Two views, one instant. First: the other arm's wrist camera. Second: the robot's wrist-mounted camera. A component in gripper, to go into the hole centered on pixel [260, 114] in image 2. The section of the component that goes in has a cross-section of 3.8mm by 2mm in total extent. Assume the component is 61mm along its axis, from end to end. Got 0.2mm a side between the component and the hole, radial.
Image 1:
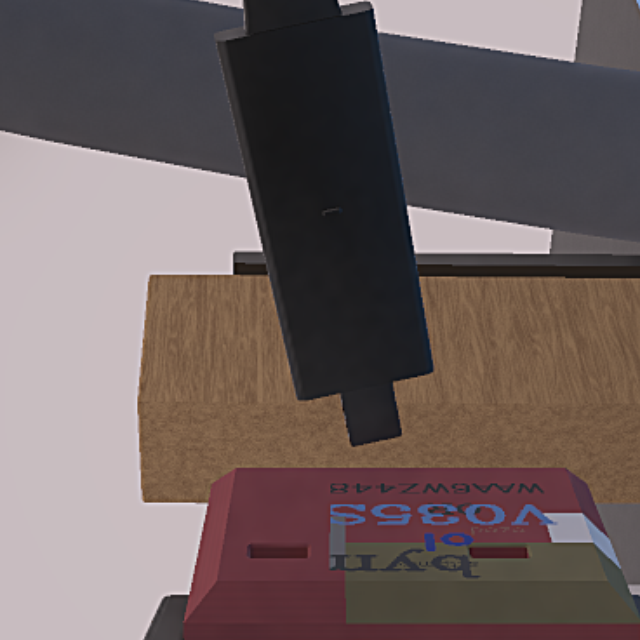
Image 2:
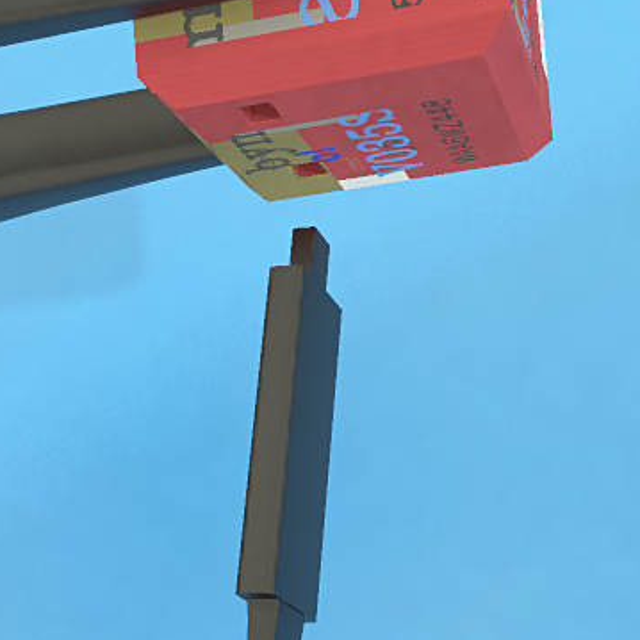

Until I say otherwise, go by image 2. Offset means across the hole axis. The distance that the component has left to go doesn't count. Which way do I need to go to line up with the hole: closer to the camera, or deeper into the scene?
Closer to the camera.
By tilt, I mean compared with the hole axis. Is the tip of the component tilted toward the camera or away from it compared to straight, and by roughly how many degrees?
Away from the camera, 9°
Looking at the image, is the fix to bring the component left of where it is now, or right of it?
The fix is to bring it left.
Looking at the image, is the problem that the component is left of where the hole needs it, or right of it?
It's right of it.
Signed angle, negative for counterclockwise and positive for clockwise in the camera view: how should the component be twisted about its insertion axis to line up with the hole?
6°
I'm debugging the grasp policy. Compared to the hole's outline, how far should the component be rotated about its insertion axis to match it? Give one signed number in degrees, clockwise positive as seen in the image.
6°
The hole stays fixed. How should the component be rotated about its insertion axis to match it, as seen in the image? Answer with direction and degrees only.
clockwise 6 degrees
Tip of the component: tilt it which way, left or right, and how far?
9° to the left
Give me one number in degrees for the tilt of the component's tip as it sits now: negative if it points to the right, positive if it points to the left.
-9°
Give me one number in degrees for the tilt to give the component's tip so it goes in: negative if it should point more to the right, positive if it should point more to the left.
+9°
